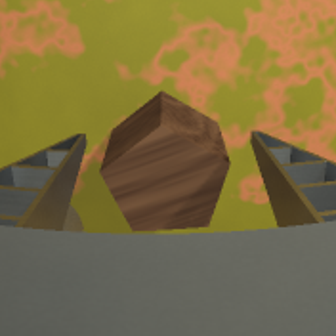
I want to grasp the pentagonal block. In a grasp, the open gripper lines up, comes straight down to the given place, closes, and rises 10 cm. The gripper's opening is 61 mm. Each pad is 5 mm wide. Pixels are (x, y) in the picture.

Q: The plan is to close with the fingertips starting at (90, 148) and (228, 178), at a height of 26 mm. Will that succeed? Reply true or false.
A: true
